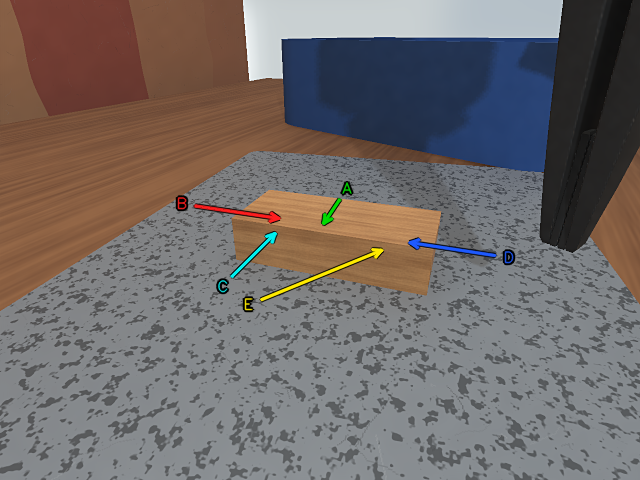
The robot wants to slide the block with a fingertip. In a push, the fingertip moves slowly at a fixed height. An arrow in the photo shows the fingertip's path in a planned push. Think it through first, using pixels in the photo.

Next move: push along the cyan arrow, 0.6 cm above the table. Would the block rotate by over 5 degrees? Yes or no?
Center of mass: (337, 235)
Path: (232, 276) to (275, 233)
Looking along the push, its line passes 3.0 cm left of the center of mass.
Pushing on the left turns it clockwise.
Answer: Yes
